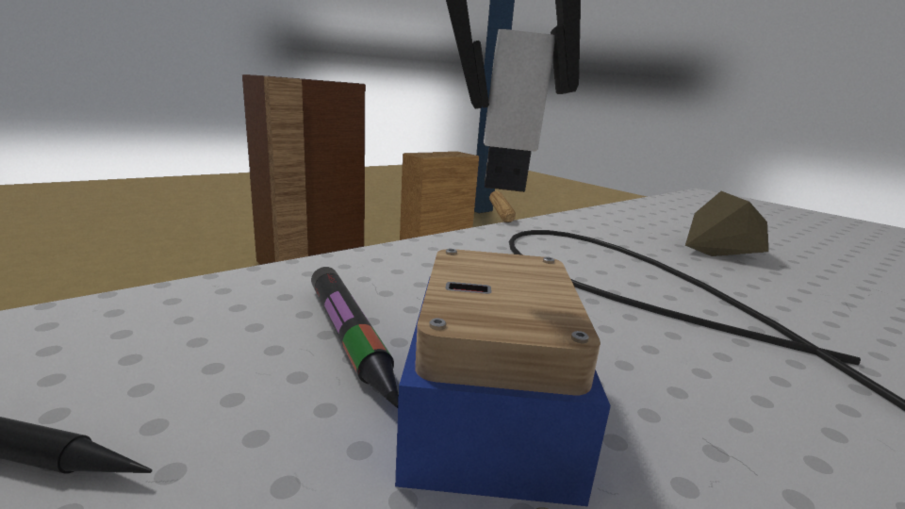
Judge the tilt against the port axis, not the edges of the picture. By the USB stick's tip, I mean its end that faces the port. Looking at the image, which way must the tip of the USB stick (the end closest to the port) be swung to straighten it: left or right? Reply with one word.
right
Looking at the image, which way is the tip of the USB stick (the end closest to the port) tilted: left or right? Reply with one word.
left
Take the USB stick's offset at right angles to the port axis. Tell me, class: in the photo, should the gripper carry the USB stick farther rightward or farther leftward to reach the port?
It should carry it farther leftward.
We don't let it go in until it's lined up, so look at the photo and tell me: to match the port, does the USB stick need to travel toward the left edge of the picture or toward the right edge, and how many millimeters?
Toward the left edge, 7.9 mm
